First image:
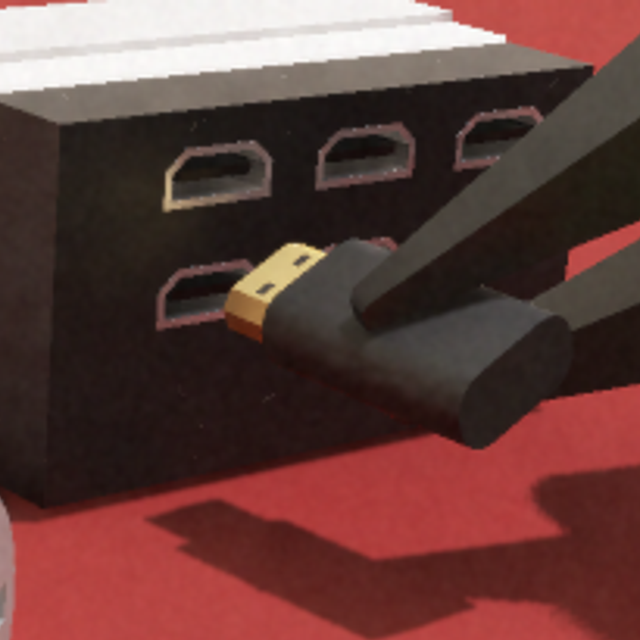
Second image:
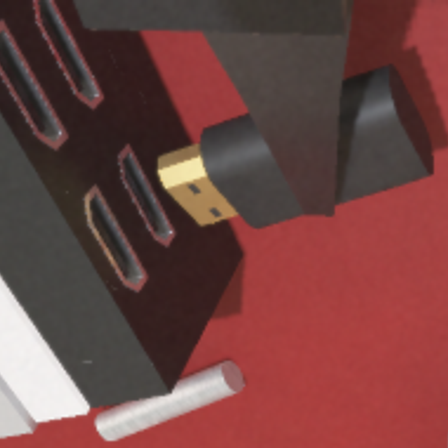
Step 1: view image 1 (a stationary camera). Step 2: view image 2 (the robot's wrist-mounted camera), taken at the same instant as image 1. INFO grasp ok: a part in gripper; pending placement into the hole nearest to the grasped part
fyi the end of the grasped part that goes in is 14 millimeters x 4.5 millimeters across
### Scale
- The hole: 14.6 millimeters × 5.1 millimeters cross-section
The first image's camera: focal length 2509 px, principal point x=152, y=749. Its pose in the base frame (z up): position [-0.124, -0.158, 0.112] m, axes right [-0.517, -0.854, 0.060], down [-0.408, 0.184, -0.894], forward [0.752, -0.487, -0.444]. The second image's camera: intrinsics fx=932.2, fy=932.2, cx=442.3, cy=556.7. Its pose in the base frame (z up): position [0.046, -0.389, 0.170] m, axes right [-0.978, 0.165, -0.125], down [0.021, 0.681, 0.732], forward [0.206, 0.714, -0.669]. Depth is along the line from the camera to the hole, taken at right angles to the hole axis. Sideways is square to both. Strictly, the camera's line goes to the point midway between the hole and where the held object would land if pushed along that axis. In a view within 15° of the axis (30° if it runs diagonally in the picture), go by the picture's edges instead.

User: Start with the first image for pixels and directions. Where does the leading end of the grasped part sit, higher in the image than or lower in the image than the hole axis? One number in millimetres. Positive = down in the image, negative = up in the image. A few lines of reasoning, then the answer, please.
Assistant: Tip at x=263, y=279, hole at x=210, y=292
Gap along the axis ≈ 9.0 mm
Pushed straight in, it lands at x=216, y=261
Its miss has a component of 31.2 px up in the image
Scale that way ≈ 8.29 px/mm
Offset = 31.2 / 8.29 = 3.8 mm
Final answer: -3.8
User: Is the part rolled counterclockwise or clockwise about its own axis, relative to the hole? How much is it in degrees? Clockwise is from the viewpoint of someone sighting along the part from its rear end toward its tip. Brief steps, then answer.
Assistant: Across its tip, its midline runs from x=222, y=312 to x=303, y=247
Matched to the hole, that would run from x=220, y=288 to x=305, y=271
So it's rolled about 26° counterclockwise
Final answer: counterclockwise, 26 degrees
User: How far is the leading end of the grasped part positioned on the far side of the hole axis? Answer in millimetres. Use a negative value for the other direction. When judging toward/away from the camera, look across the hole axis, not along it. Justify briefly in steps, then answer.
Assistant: The first image: tip at x=263, y=279, hole at x=210, y=292
The second image: tip at x=183, y=196, hole at x=145, y=199
Let g be the gap along the axis, d the offset away from the first image's camera, and s the offset downward in the first image
s ≈ -3.8 mm
In the first image it looks 5.3 mm out along the axis: 0.68 g + 0.73 d + 0.01 s = 5.3
In the second image it looks 0.9 mm across the axis (down is positive): -1.0 d + 0.05 s = 0.9
Solving: g = 9.0 mm, d = -1.1 mm
Final answer: -1.1
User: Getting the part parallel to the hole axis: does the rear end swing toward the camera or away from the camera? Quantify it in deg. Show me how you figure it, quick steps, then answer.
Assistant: Tip at x=263, y=279
30 mm back along its center line: x=445, y=353
If it were straight, that would be at x=436, y=348
The difference has a component of 10.8 px away from the camera
At about 5.95 px/mm, that's 10.8 / 5.95 = 1.8 mm
Its rear end leans asin(1.8 / 30) = 3° that way, so its tip points toward the camera
Final answer: toward, 3 degrees
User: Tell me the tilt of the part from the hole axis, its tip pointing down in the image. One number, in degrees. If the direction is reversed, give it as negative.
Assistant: 0
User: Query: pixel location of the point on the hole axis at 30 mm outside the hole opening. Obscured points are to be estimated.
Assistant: x=375, y=360
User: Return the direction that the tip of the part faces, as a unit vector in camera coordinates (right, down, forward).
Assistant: [-0.65, -0.40, 0.64]
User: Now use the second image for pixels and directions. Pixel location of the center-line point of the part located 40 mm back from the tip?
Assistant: x=408, y=123
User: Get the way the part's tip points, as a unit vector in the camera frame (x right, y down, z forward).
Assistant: [-0.94, 0.16, 0.31]
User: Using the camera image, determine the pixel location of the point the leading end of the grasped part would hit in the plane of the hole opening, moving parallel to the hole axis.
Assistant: x=136, y=208
